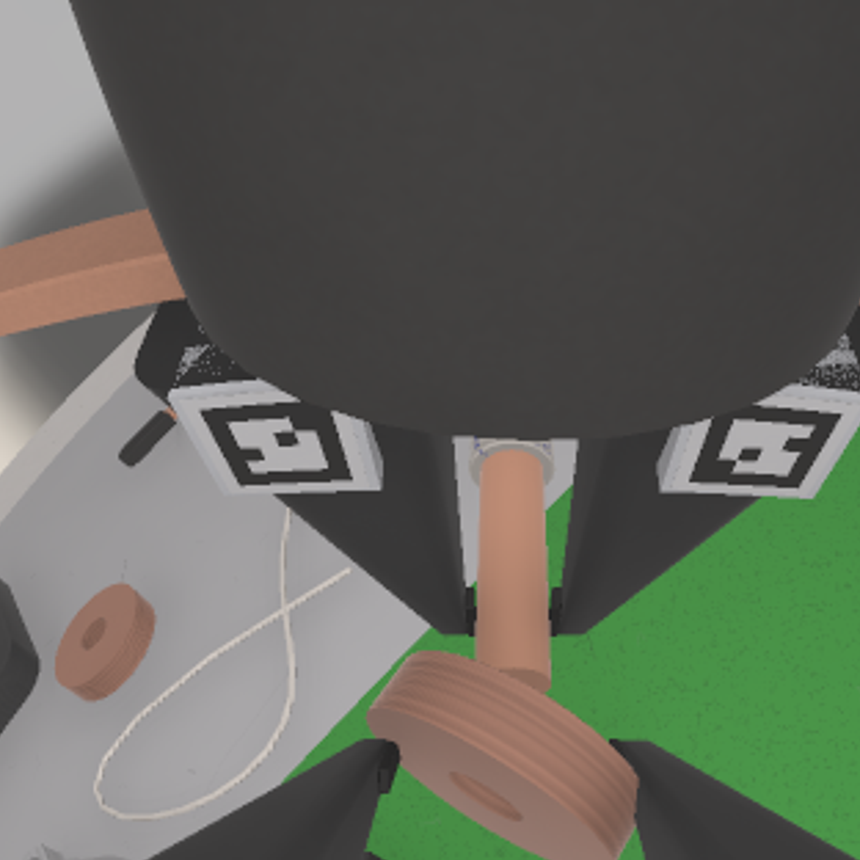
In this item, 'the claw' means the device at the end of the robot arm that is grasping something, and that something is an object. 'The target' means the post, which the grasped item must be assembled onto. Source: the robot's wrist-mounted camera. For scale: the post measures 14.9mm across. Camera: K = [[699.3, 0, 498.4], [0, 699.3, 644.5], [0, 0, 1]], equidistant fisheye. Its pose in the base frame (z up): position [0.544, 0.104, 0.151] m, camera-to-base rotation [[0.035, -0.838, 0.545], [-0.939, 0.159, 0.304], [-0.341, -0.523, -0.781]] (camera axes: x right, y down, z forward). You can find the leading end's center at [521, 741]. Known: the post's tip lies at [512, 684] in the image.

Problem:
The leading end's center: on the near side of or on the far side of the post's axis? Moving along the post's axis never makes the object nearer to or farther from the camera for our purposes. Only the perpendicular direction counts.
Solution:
near side

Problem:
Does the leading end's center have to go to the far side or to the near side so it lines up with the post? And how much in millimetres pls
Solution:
4.7 mm to the far side

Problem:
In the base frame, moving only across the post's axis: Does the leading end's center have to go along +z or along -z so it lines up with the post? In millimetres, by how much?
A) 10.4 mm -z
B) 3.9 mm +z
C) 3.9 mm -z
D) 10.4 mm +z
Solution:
C

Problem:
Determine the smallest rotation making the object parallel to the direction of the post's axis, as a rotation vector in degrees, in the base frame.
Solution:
[-3, -10, 29]

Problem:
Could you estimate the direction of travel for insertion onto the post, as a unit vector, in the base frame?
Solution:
[1.00, 0.00, 0.09]

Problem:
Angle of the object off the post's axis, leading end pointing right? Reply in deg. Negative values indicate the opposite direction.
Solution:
31

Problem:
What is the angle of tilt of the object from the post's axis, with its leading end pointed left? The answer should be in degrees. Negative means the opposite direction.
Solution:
-31

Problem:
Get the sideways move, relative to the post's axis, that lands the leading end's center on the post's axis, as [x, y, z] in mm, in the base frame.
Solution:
[0.3, 2.9, -3.9]
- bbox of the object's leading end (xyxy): [404, 650, 647, 817]
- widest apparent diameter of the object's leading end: 281 px
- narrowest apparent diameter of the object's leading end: 89 px
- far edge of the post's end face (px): [513, 700]
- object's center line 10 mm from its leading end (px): [491, 786]
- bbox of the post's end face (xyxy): [474, 667, 551, 700]
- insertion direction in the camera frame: [0.01, -0.88, 0.48]
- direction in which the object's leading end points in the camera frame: [0.52, -0.75, 0.40]
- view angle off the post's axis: 65 deg
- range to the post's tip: 13.5 cm
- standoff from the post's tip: 13.4 mm
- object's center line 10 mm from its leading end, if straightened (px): [521, 794]
